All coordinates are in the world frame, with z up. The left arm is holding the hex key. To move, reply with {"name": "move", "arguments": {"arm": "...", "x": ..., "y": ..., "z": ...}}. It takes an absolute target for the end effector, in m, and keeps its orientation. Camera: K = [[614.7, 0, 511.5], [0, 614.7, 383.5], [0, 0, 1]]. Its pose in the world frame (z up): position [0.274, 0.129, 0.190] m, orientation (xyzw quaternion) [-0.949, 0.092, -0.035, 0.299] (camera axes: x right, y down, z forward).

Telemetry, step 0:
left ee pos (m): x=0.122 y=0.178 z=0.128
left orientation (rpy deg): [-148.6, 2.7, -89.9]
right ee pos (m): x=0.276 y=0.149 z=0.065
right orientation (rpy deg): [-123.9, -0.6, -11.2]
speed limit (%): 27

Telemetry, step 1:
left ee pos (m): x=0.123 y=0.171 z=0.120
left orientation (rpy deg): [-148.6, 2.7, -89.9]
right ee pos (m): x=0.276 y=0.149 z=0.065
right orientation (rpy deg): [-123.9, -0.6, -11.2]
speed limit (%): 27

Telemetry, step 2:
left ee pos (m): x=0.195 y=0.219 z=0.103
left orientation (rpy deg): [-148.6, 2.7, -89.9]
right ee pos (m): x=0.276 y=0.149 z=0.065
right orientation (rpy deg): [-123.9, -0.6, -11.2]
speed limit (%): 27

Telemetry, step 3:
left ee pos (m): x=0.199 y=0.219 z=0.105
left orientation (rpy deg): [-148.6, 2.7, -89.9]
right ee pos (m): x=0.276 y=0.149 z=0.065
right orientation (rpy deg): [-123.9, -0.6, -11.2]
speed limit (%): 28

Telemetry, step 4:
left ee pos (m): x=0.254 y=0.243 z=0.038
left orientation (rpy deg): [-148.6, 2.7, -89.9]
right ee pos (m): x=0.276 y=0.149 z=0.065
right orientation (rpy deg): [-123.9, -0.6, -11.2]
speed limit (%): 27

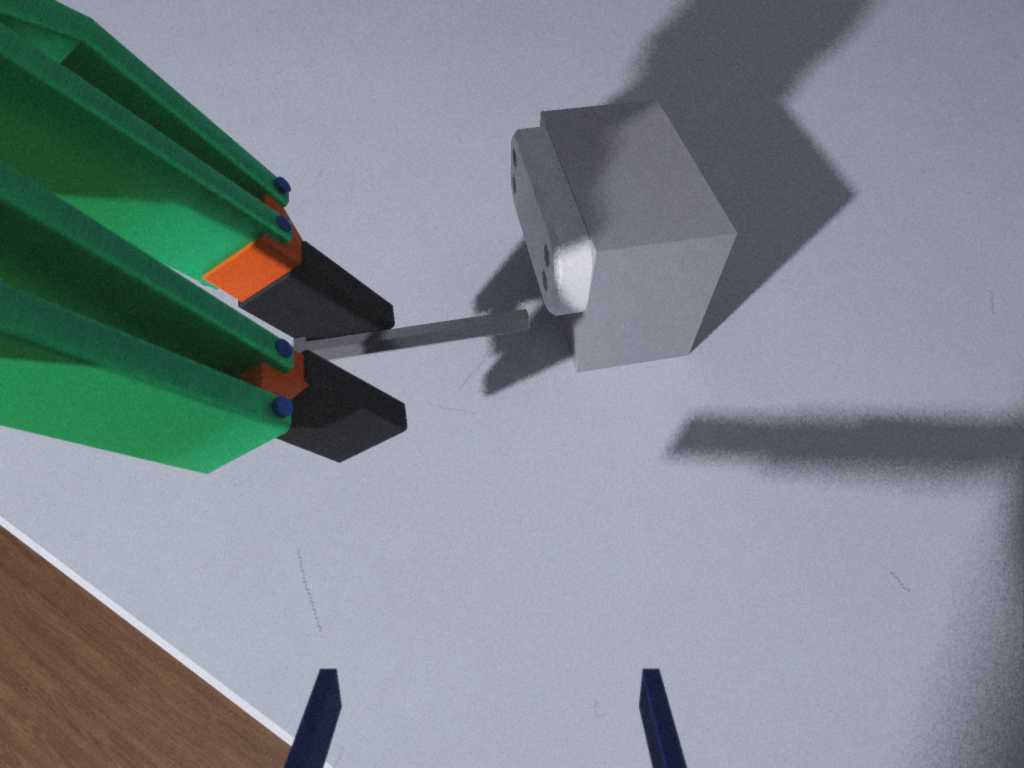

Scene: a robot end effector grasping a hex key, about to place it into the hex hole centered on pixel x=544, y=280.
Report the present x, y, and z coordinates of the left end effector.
x=0.254 y=0.243 z=0.038

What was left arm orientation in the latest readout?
[-148.6, 2.7, -89.9]
